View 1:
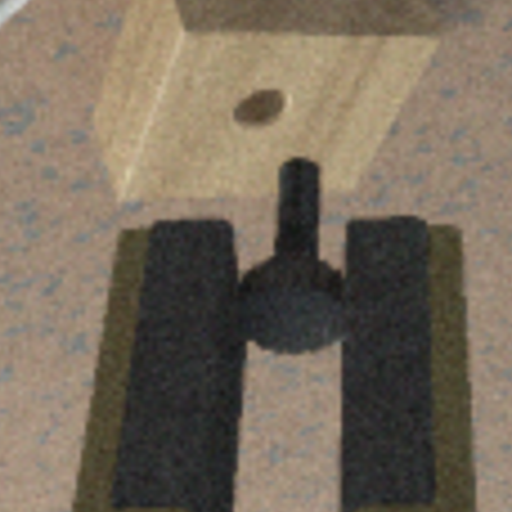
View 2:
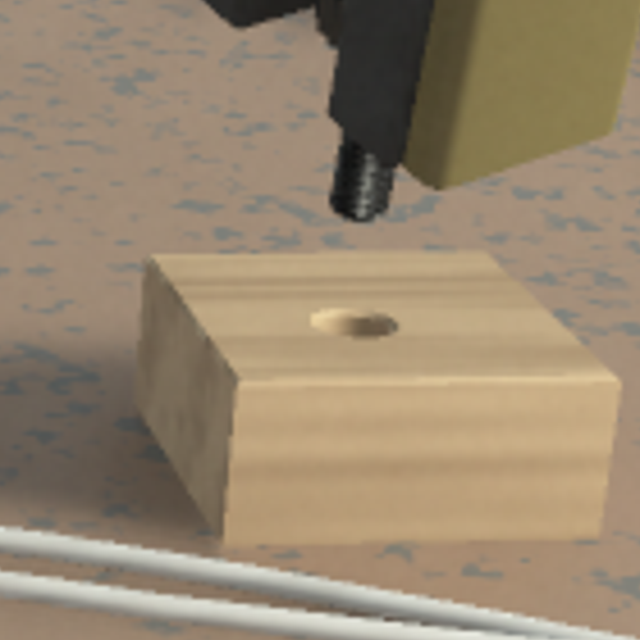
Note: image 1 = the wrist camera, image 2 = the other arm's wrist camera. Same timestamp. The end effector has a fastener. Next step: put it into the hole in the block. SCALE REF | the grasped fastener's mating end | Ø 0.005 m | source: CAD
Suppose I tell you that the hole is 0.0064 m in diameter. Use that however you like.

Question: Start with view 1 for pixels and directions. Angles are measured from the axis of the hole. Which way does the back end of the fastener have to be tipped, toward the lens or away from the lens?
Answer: Away from the lens
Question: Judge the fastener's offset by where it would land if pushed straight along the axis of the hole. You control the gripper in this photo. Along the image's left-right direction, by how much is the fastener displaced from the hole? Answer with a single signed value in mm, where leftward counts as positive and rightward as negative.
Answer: -2 mm
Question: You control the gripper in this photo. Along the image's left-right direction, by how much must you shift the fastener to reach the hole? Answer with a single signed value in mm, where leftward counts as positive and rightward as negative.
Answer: +2 mm
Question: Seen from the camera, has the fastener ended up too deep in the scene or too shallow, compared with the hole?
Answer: Too deep
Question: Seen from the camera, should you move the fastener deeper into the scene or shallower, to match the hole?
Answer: Shallower
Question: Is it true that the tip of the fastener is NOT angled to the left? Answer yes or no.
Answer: yes
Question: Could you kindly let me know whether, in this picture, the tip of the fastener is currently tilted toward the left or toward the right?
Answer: The tip is tilted toward the right.
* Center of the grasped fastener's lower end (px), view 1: (300, 171)
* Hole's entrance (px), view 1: (263, 108)
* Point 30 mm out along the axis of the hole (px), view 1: (339, 320)
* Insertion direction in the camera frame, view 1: [-0.33, -0.80, 0.50]
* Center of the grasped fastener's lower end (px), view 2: (358, 205)
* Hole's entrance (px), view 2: (354, 323)
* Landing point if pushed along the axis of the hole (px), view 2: (347, 315)
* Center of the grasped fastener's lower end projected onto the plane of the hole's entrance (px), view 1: (277, 108)
